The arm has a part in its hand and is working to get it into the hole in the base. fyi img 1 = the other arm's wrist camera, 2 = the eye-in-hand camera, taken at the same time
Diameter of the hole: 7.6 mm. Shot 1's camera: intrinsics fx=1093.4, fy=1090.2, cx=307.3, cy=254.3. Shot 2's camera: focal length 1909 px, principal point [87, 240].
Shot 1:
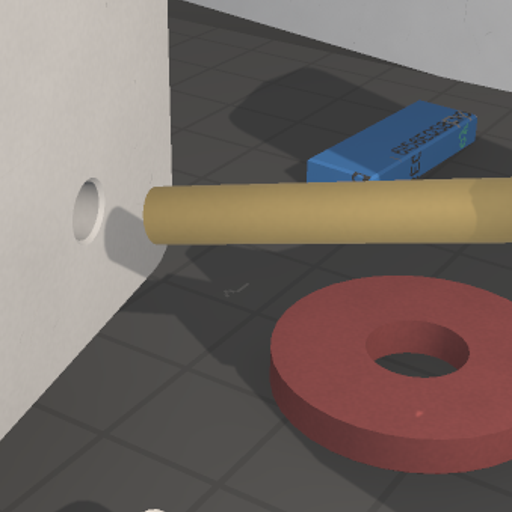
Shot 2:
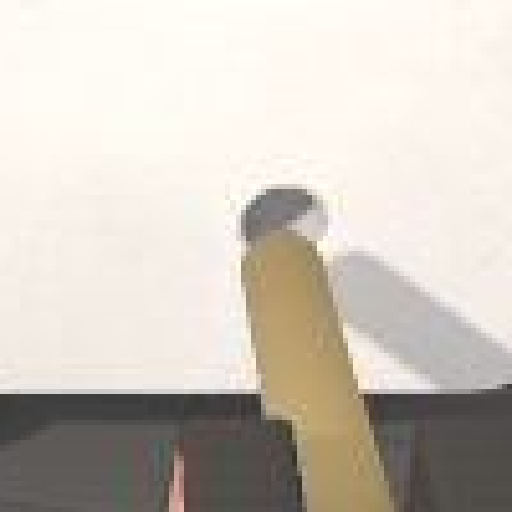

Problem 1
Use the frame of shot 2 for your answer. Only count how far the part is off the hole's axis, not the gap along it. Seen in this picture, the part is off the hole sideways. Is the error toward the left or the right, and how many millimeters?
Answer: Toward the left, 0.9 mm

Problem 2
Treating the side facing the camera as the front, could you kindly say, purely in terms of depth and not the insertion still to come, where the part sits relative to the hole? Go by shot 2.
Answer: In front of it

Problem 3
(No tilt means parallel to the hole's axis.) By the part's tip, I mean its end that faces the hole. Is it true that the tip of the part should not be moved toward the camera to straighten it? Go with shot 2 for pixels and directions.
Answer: No

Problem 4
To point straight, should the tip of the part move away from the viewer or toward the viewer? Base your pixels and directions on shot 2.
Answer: toward
